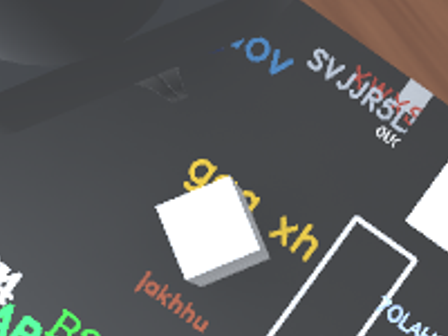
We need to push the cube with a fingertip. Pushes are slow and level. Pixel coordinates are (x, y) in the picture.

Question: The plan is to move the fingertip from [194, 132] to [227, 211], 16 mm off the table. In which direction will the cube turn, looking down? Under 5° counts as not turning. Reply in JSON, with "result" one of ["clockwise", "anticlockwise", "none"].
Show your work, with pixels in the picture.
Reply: In the picture, it goes mostly down.
The center of mass is at [214, 233]. Projected to the push's height, it's at [211, 230].
The push's line passes right of the center of mass.
Pushing down, right of the center of mass, turns it clockwise.
Answer: {"result": "clockwise"}
